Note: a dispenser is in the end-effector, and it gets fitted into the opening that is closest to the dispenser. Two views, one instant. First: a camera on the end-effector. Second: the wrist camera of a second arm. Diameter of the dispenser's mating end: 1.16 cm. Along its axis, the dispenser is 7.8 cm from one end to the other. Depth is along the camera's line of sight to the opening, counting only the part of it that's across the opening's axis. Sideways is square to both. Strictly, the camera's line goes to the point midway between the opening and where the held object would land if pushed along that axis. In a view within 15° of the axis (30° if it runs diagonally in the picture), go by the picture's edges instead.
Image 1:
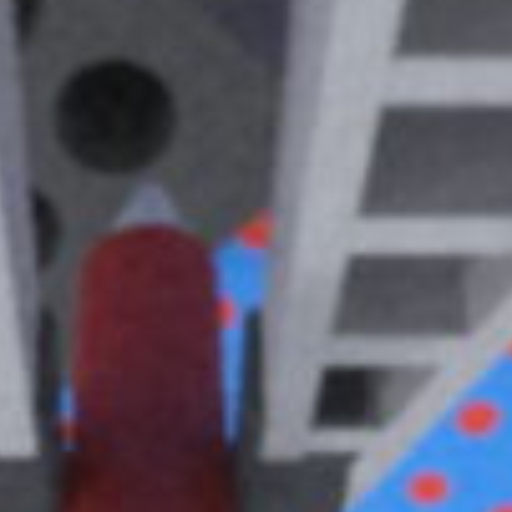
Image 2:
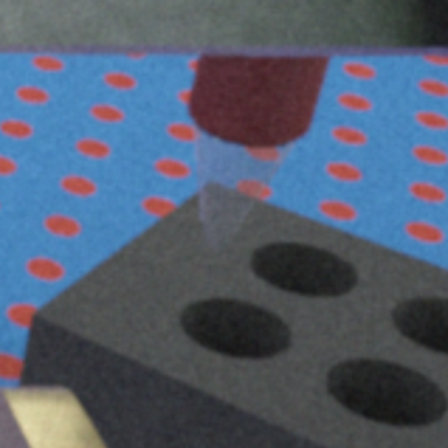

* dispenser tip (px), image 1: (150, 193)
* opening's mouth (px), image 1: (114, 118)
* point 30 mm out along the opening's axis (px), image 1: (108, 274)
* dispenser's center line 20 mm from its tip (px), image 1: (149, 302)
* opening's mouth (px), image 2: (235, 327)
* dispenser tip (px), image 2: (214, 245)
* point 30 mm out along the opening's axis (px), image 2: (297, 106)
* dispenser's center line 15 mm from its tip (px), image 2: (243, 133)
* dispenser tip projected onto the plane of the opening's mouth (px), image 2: (196, 313)
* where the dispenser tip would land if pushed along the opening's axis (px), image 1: (150, 146)

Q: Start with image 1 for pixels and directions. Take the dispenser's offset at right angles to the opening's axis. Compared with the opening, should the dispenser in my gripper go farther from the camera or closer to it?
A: It should go closer to the camera.

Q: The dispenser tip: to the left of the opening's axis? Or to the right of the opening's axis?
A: right

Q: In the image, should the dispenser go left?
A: Yes

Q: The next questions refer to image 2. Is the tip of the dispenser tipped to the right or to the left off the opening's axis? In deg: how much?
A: 0°
